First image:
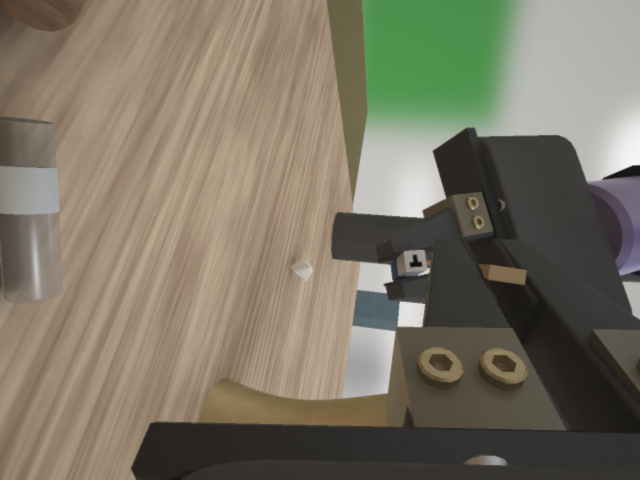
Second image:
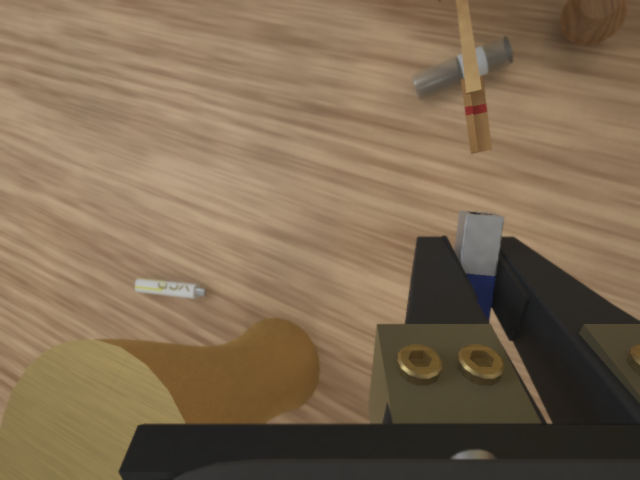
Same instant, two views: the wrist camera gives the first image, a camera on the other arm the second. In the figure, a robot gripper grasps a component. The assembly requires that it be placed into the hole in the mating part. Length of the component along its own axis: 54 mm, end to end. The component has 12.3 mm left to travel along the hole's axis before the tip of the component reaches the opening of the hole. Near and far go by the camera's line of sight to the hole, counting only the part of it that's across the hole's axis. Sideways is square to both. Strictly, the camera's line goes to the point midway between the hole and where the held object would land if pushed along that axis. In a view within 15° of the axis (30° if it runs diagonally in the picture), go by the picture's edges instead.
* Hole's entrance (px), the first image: (415, 260)
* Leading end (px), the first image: (433, 259)
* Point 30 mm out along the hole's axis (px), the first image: (444, 241)
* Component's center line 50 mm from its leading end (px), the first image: (499, 273)
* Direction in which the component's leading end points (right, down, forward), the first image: [0.03, 0.00, 1.00]
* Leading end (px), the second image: (481, 151)
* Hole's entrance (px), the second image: (480, 213)
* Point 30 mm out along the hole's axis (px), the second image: (501, 58)
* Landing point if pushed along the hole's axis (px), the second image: (473, 214)
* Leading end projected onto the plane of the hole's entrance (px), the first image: (422, 266)
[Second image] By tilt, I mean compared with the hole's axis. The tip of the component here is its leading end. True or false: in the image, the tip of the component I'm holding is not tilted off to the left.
True
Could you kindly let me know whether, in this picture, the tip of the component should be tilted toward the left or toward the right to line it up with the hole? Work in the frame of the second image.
The tip should be tilted toward the left.
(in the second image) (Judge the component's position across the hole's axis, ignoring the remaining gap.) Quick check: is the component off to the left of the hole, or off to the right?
It's off to the left.
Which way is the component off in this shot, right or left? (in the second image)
It's off to the left.
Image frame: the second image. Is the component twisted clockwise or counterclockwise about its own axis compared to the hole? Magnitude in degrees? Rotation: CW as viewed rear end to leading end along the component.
Clockwise, 12 degrees
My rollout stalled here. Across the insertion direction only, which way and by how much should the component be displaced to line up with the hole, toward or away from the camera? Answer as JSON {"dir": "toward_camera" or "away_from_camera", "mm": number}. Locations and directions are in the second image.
{"dir": "away_from_camera", "mm": 3}
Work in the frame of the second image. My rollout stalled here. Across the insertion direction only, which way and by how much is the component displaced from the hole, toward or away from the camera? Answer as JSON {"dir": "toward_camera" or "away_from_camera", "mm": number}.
{"dir": "toward_camera", "mm": 3}
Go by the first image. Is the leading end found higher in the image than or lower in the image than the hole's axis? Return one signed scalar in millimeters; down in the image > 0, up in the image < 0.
+2
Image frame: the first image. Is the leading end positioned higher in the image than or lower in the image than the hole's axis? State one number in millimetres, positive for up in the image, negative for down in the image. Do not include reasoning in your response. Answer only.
-2
